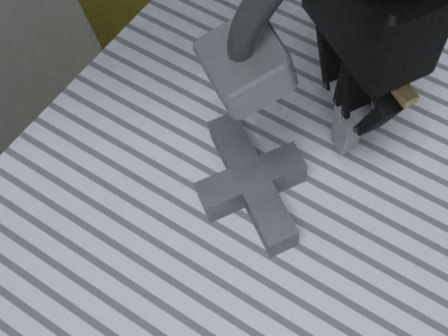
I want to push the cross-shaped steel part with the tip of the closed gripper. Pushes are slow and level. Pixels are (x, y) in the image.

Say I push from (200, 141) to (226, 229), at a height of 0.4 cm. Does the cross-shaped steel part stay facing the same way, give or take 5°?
No.
